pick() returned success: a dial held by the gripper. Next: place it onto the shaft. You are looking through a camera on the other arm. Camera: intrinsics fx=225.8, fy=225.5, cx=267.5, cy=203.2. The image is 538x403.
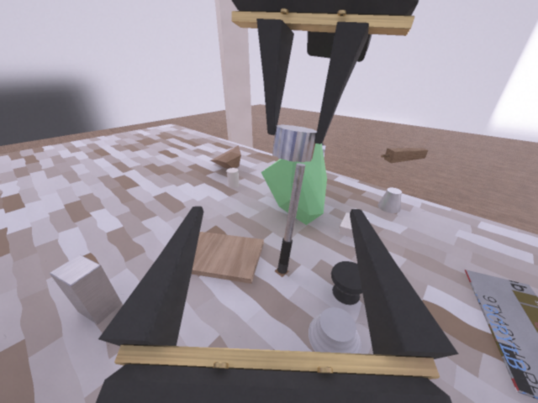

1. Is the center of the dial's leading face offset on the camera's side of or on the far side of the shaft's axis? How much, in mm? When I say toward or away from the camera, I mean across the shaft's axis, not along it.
Hard to tell from this view: probably between 1.0 mm to the camera's side and 13.0 mm to the far side. I'd look again from closer, or from another side.

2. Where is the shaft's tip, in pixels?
(300, 164)

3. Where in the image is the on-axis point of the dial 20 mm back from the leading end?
(296, 130)

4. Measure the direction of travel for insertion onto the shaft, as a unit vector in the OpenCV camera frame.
[-0.11, 0.90, 0.42]

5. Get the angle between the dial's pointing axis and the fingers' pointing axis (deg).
1 degree

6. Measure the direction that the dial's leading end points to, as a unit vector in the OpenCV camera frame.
[-0.12, 0.89, 0.44]

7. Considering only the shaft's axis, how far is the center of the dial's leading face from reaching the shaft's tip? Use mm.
4.9 mm

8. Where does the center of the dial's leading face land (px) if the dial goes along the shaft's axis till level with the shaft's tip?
(291, 162)
